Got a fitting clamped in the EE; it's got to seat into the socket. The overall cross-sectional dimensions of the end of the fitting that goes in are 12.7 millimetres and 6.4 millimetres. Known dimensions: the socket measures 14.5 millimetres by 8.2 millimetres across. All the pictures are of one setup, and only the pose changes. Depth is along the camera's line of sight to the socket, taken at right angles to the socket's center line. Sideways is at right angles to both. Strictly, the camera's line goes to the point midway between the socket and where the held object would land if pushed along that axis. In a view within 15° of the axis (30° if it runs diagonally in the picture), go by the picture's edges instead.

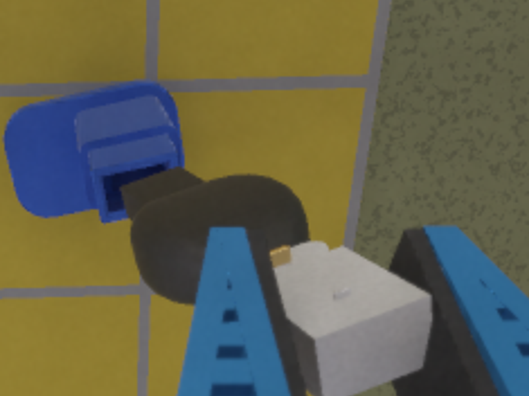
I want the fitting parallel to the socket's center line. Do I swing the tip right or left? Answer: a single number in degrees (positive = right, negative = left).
14
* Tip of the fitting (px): [152, 190]
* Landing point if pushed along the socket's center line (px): [146, 176]

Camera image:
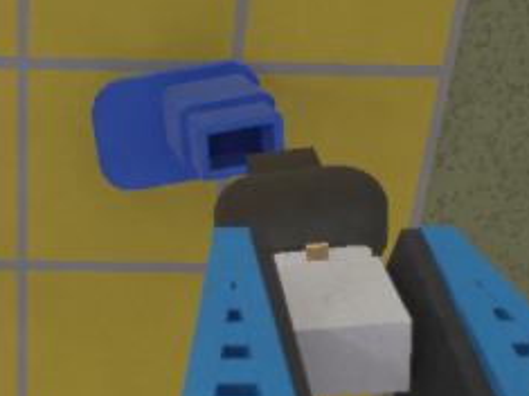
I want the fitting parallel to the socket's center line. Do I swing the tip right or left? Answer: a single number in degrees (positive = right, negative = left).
-8
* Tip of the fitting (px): [280, 165]
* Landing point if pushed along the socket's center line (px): [256, 143]

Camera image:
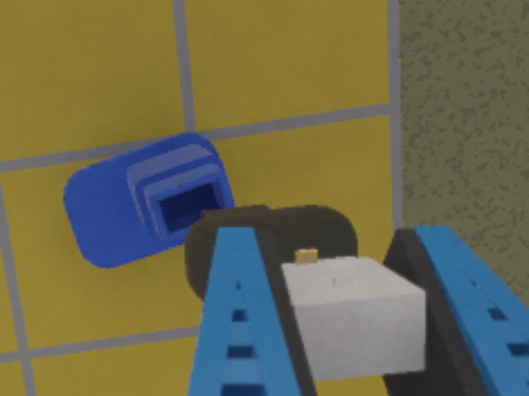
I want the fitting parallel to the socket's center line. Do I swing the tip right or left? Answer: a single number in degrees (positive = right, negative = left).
0
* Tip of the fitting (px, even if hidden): [232, 222]
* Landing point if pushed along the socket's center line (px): [212, 204]

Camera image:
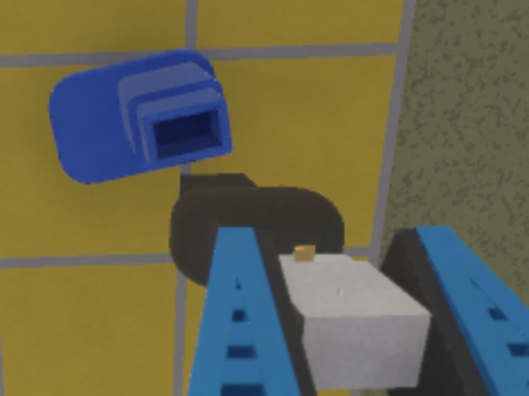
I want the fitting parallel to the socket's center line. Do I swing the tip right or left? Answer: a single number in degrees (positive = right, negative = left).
3
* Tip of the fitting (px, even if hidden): [210, 189]
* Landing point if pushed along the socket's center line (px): [193, 164]
